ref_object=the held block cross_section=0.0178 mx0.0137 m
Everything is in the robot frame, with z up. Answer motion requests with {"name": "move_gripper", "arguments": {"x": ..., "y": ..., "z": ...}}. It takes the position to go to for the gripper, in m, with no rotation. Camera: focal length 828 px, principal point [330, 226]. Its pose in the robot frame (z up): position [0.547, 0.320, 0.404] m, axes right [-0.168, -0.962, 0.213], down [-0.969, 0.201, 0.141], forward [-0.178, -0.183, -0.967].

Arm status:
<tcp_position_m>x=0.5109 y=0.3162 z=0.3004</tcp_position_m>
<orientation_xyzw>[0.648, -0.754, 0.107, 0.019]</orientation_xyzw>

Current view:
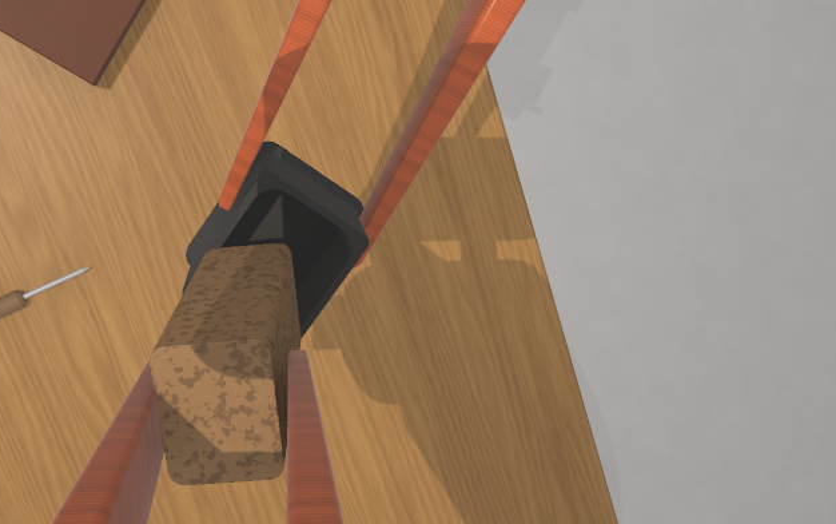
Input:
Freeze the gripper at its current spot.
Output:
{"name": "move_gripper", "arguments": {"x": 0.5109, "y": 0.3162, "z": 0.3004}}
